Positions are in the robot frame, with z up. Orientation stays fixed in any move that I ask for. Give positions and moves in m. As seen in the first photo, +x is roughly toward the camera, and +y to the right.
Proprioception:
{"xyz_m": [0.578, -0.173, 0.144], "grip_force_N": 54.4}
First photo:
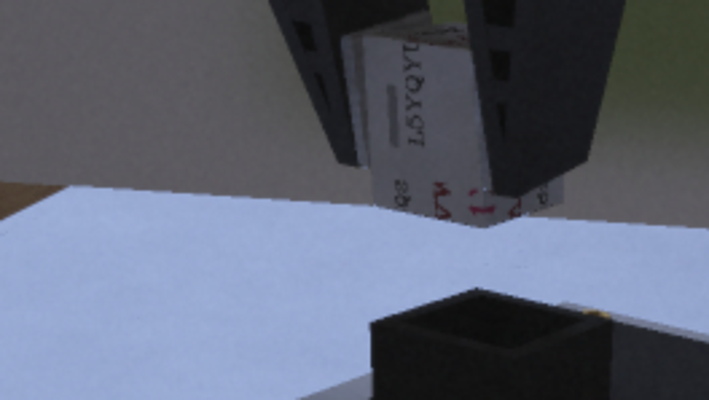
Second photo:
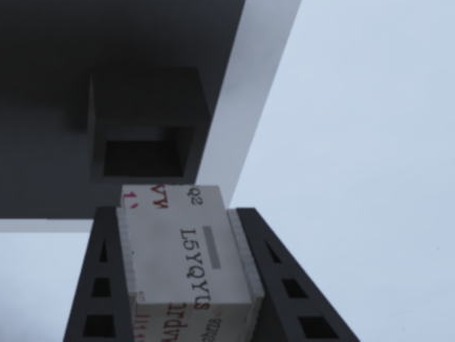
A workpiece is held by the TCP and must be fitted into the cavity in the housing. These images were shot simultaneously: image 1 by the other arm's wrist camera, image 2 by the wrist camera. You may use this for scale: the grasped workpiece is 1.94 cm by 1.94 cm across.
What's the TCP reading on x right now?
0.578
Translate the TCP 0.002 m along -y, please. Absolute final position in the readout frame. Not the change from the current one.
[0.578, -0.175, 0.144]
